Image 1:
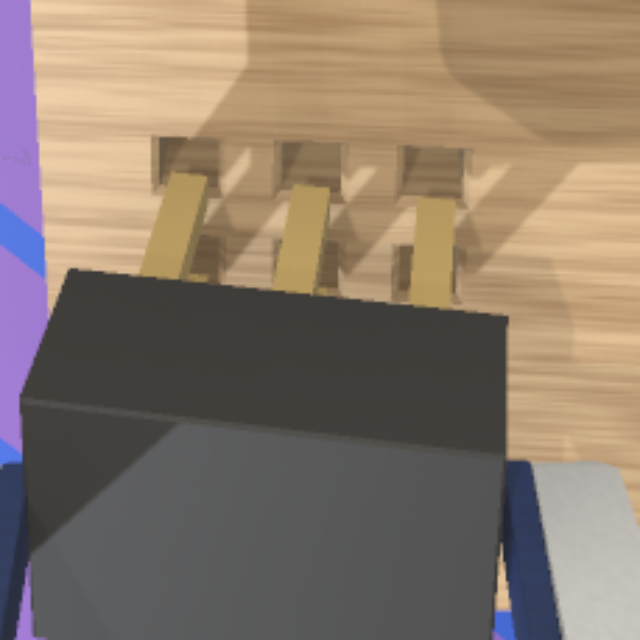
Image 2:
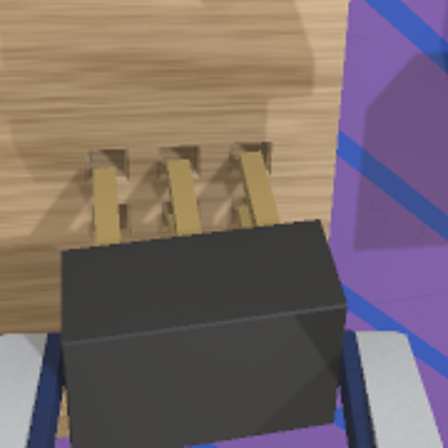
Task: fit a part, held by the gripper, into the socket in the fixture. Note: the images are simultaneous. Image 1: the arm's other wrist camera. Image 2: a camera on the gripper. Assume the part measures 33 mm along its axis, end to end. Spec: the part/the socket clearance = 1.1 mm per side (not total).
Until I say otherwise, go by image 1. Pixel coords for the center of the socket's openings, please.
[309, 221]

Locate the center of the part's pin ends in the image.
[310, 252]

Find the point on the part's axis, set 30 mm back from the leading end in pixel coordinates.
[263, 517]

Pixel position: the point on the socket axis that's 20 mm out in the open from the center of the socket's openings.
[299, 386]

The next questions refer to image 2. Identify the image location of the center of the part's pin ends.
[178, 195]

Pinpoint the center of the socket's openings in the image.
[179, 190]

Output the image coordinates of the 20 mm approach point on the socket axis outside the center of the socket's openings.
[183, 291]

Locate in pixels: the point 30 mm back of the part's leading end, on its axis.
[203, 364]

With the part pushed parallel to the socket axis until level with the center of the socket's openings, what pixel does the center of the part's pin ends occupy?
[177, 183]

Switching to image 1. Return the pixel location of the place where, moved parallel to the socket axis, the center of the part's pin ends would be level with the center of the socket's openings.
[311, 233]

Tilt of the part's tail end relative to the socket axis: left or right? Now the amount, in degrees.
left, 5 degrees

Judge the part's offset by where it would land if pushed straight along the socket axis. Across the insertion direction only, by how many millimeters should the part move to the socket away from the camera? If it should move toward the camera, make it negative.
-1.5 mm

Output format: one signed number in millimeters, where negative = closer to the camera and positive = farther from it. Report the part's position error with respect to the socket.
1.5

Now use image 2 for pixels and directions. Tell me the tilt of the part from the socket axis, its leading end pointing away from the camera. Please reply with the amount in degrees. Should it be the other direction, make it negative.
-2

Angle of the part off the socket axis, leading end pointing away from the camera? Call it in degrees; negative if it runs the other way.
-2
